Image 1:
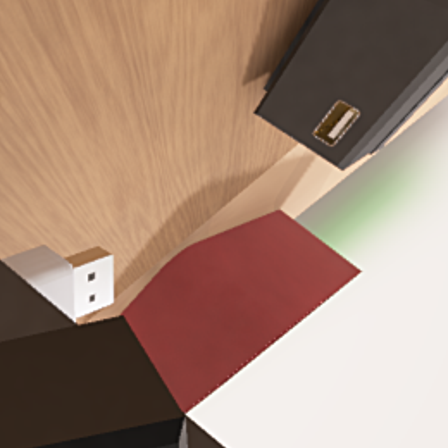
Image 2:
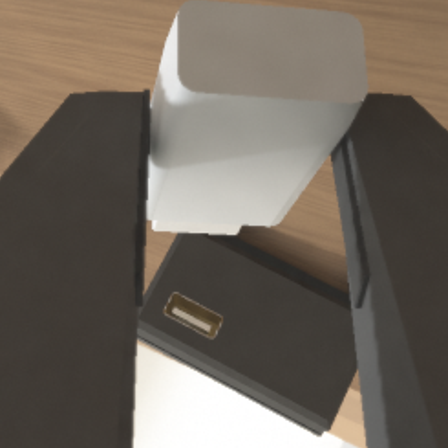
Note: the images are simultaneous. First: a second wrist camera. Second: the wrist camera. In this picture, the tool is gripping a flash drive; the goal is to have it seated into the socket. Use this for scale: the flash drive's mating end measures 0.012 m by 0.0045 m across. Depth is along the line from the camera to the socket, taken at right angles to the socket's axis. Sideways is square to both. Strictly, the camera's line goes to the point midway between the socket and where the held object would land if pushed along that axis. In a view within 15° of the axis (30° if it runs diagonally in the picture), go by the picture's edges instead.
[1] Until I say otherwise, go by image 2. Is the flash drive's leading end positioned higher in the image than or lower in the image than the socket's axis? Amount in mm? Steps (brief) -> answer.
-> Tip at (194, 218), socket at (193, 315)
Gap along the axis ≈ 85.5 mm
Pushed straight in, it lands at (189, 322)
Its miss has a component of 6.7 px down in the image
Scale that way ≈ 4.33 px/mm
Offset = 6.7 / 4.33 = 1.5 mm
Answer: Lower, 1.5 mm
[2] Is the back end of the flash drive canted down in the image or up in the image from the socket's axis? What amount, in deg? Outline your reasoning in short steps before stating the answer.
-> Tip at (194, 218)
30 mm back along its center line: (237, 125)
If it were straight, that would be at (198, 141)
The difference has a component of 17.1 px up in the image
At about 8.47 px/mm, that's 17.1 / 8.47 = 2.0 mm
Its back end leans asin(2.0 / 30) = 4° that way, so its tip points down in the image
Answer: Up, 4 degrees
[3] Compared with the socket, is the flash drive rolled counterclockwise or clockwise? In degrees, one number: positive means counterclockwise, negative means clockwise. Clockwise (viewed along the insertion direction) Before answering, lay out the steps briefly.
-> Across its tip, its midline runs from (152, 216) to (236, 220)
Matched to the socket, that would run from (157, 198) to (232, 238)
So it's rolled about 28° counterclockwise
Answer: 28
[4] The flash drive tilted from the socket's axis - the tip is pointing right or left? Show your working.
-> Tip at (194, 218)
30 mm back along its center line: (237, 125)
If it were straight, that would be at (198, 141)
The difference has a component of 39.4 px right
At about 9.07 px/mm, that's 39.4 / 9.07 = 4.3 mm
Its back end leans asin(4.3 / 30) = 8° that way, so its tip points left
Answer: Left
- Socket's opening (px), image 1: (335, 123)
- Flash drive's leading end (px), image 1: (106, 273)
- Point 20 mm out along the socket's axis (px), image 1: (289, 152)
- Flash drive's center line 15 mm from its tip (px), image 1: (47, 296)
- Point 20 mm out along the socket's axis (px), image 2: (194, 298)
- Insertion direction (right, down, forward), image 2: [0.00, 0.34, 0.94]
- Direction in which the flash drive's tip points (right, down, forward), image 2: [-0.14, 0.40, 0.91]
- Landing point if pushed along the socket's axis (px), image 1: (342, 127)
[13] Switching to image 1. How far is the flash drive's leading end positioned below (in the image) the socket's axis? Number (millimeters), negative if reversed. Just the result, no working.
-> 1.7
